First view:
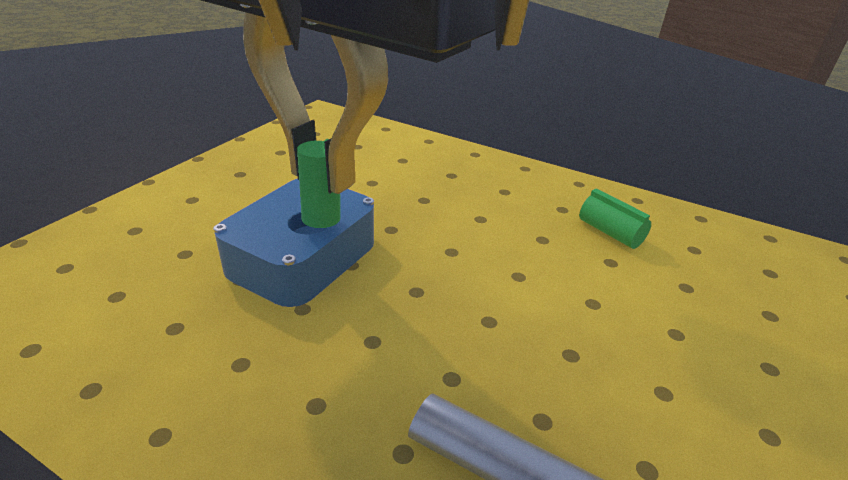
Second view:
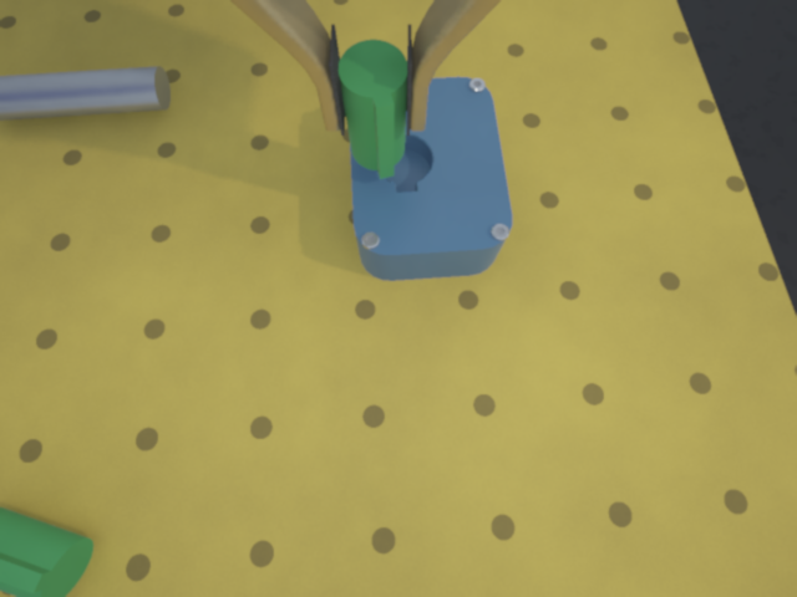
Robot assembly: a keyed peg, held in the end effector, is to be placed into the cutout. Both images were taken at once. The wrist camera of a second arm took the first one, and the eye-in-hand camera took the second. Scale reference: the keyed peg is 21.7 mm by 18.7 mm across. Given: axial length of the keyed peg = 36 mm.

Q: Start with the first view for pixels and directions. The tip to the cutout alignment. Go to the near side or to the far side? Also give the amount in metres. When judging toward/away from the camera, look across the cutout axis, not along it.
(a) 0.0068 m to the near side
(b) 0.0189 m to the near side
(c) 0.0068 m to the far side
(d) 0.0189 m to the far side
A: c

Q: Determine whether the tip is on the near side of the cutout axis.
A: Yes

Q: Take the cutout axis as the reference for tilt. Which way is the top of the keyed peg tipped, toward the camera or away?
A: away

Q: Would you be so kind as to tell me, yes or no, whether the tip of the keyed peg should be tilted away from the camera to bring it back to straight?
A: Yes

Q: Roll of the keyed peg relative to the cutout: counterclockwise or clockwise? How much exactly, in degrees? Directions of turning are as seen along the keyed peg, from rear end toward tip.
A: Counterclockwise, 11°

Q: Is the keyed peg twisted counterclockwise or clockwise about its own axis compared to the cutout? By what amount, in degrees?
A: Counterclockwise, 11°

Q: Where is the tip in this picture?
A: x=321, y=218

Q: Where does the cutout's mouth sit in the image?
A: x=309, y=221

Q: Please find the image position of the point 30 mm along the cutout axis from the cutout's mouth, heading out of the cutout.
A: x=304, y=168

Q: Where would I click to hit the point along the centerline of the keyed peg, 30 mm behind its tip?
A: x=319, y=161

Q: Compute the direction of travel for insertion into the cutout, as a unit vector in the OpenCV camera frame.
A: [-0.05, 0.81, 0.58]

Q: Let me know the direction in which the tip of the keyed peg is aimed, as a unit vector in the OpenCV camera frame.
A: [-0.07, 0.84, 0.54]

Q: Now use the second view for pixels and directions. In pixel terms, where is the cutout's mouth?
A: x=403, y=158

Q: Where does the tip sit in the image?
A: x=377, y=146

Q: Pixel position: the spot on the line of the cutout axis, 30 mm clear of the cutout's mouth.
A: x=405, y=97

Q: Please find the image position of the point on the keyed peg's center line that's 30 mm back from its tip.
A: x=374, y=84

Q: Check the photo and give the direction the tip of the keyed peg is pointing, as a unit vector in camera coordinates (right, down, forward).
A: [-0.01, 0.25, 0.97]

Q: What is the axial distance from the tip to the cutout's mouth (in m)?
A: 0.0063 m

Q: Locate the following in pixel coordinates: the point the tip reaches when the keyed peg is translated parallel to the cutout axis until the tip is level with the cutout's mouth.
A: x=378, y=157

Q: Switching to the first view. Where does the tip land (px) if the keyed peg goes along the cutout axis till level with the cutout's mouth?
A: x=322, y=228
